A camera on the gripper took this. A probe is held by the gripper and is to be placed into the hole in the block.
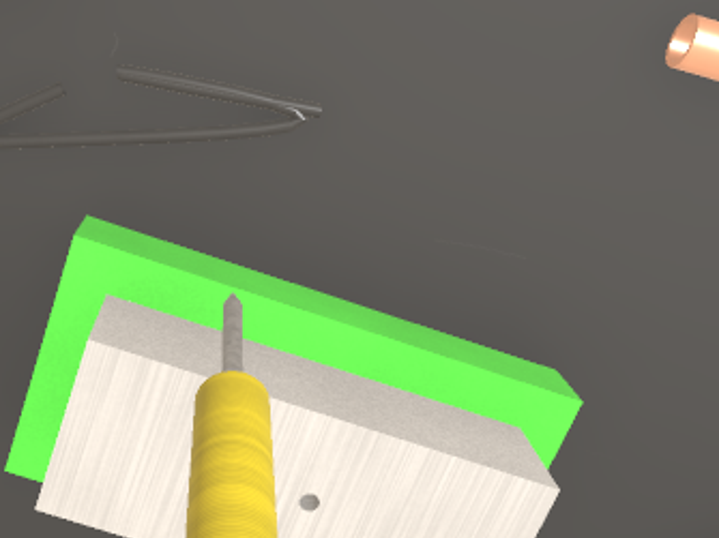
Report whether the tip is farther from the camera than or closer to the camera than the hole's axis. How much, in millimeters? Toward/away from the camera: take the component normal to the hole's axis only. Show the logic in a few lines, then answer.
Tip at [232, 293], hole at [309, 502]
Gap along the axis ≈ 1.1 mm
Pushed straight in, it lands at [232, 291]
Its miss has a component of 216.2 px closer to the camera
Scale that way ≈ 5.22 px/mm
Offset = 216.2 / 5.22 = 41.4 mm
So: closer, 41.4 mm

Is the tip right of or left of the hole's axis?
left

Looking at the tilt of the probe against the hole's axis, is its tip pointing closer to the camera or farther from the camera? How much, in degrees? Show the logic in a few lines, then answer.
If it were straight, the probe would be seen about 18° from end-on
It's seen about 26° from end-on
Its rear end leans 26 - 18 = 8° farther from the camera, so its tip points closer to the camera
So: closer, 8 deg

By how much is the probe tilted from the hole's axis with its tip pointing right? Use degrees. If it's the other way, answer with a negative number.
1
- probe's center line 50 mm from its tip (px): [231, 476]
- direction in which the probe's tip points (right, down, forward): [0.03, -0.47, 0.88]
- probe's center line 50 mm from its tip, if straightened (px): [231, 423]
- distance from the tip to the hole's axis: 42.6 mm
